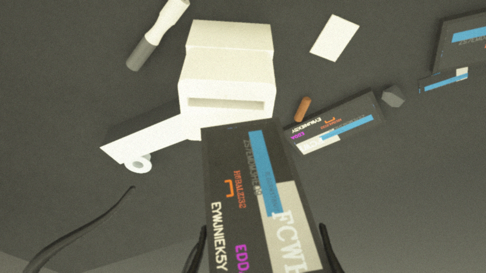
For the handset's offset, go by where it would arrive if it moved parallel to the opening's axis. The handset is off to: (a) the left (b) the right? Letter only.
b
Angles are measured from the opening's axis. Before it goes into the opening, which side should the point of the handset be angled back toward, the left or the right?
It should be angled back toward the right.
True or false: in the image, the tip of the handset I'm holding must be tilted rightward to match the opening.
True
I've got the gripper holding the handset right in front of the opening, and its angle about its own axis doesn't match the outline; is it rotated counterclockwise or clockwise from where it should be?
It's rotated 7° counterclockwise from where it should be.
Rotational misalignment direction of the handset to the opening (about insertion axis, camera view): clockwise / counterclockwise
counterclockwise
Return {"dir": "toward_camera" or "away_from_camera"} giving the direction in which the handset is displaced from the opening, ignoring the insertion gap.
{"dir": "away_from_camera"}
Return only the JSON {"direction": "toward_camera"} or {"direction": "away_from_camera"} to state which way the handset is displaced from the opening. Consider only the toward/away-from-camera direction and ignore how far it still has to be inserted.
{"direction": "away_from_camera"}
